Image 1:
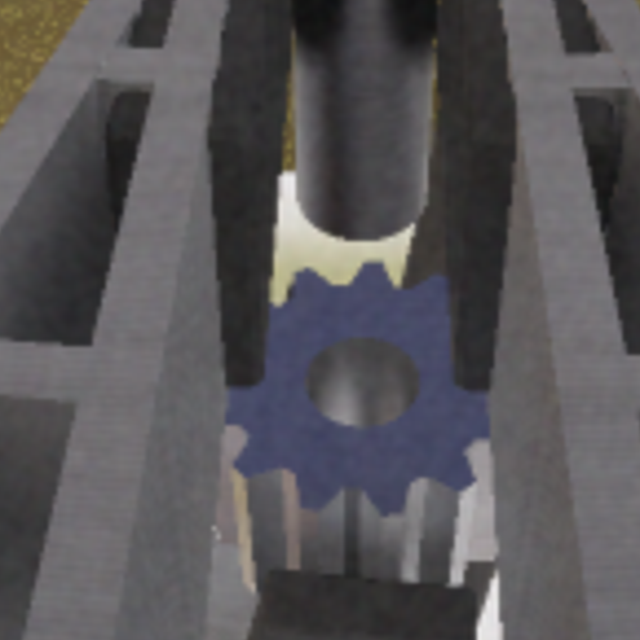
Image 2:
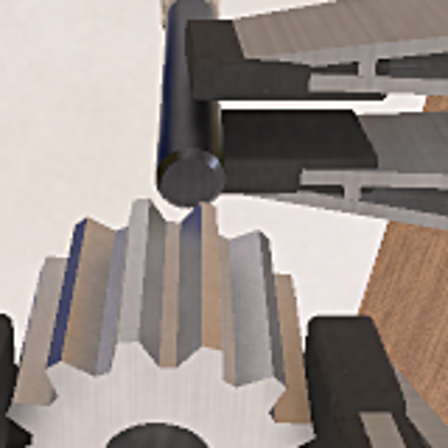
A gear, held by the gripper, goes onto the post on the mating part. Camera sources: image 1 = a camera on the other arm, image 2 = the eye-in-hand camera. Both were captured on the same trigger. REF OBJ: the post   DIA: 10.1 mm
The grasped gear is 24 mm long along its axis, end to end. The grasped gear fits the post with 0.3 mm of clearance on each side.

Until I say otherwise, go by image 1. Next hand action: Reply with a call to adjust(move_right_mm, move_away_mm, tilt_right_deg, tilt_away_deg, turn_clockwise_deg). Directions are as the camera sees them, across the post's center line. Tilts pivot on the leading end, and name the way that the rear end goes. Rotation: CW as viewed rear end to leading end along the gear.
adjust(-0.4, -2.7, 0, 0, 0)
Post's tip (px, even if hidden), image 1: [361, 203]
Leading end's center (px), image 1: [362, 381]
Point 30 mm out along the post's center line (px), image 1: [357, 412]
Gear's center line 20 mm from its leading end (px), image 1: [360, 487]
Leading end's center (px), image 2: [165, 309]
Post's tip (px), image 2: [190, 183]
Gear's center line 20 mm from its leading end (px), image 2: [159, 432]
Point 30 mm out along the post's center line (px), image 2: [188, 314]
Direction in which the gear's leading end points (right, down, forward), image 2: [0.06, -0.50, 0.86]
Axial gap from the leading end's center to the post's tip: 29 mm
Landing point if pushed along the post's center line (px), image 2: [170, 185]
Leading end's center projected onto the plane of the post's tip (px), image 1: [367, 178]

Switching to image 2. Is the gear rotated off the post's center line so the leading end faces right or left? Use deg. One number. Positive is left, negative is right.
0.0
